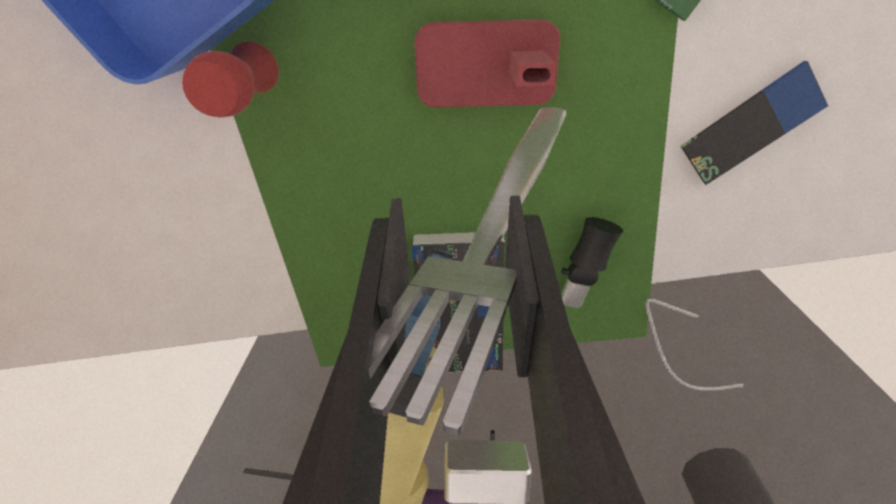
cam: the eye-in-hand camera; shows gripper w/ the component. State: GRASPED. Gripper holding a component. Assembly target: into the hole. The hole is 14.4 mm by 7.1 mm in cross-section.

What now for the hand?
Tilt the component's back end 18.0° right, pivoting on its leading end. Shift the component 3 mm right. Then slide it straight in.

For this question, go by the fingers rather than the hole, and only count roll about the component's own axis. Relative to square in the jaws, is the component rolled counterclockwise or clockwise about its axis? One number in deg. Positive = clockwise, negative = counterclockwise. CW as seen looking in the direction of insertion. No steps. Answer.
-0.2

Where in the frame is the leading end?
[553, 110]

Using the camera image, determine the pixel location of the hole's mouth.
[536, 75]

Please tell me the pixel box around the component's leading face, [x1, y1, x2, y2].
[545, 107, 561, 112]

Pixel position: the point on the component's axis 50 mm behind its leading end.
[531, 152]

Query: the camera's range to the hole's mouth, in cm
26.6 cm

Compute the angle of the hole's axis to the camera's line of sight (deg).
14.0°

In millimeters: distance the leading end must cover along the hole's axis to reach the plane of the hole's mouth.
Unclear from nearly end-on: about 48 to 75 mm. A side view would help.

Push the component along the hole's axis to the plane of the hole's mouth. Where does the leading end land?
[530, 77]

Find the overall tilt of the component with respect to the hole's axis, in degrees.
18.1°

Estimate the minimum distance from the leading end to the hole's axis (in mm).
3 mm
